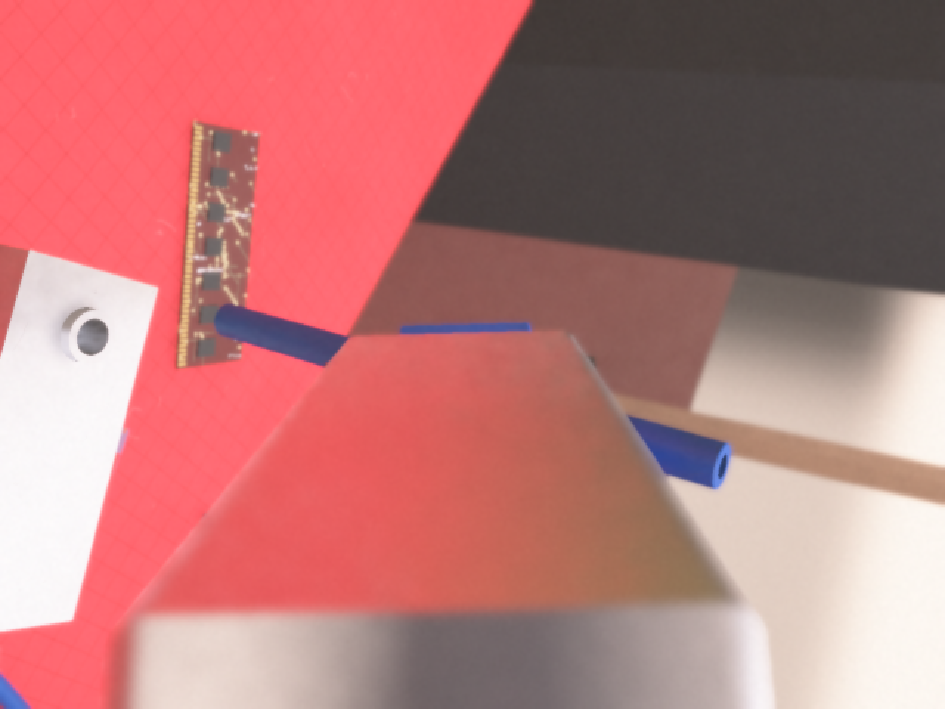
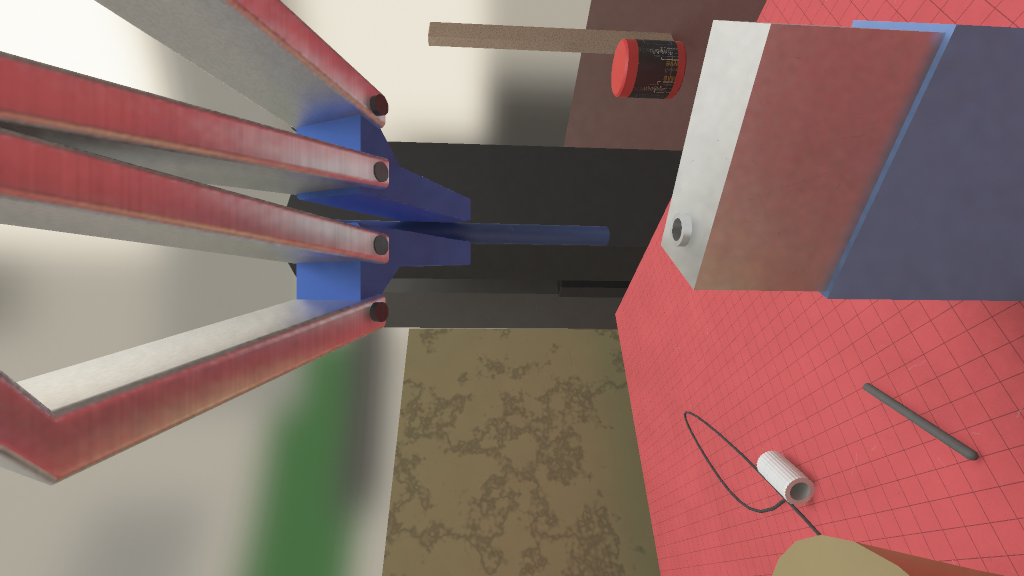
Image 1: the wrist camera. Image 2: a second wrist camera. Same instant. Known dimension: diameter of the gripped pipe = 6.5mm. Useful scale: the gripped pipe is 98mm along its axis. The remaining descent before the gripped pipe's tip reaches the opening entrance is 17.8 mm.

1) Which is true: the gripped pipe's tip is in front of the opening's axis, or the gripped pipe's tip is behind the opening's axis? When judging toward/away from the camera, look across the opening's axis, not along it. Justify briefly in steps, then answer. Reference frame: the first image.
The first image: tip at x=227, y=320, opening at x=93, y=337
The second image: tip at x=605, y=236, opening at x=676, y=229
Let g be the gap along the axis, d the offset away from the first image's camera, and s the offset downward in the first image
s ≈ -9.1 mm
In the first image it looks 21.9 mm out along the axis: 0.66 g + 0.75 d + 0.03 s = 21.9
In the second image it looks 22.8 mm out along the axis: 0.92 g + 0.36 d - 0.16 s = 22.8
Solving: g = 17.7 mm, d = 14.0 mm
=> behind

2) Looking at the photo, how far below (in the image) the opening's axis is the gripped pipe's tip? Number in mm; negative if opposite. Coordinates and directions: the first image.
-9.1

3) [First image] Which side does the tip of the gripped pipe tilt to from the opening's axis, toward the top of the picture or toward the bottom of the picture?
up

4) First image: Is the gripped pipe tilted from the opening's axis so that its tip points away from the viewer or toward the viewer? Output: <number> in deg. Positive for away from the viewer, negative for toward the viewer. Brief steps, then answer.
If it were straight, the gripped pipe would be seen about 48° from end-on
It's seen about 42° from end-on
Its back end leans 48 - 42 = 6° toward the viewer, so its tip points away from the viewer
=> 6
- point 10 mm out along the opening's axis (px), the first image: x=131, y=347
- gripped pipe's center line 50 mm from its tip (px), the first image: x=435, y=381
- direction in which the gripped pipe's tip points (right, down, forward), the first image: [-0.82, -0.22, 0.53]
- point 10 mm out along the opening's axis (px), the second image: x=645, y=228
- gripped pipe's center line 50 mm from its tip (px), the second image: x=459, y=232
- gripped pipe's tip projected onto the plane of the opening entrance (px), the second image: x=656, y=236
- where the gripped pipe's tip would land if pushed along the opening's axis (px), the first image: x=160, y=304

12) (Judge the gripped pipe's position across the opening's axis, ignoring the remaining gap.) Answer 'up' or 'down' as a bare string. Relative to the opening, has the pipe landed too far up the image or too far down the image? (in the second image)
down

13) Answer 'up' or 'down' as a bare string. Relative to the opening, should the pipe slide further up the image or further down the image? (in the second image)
up
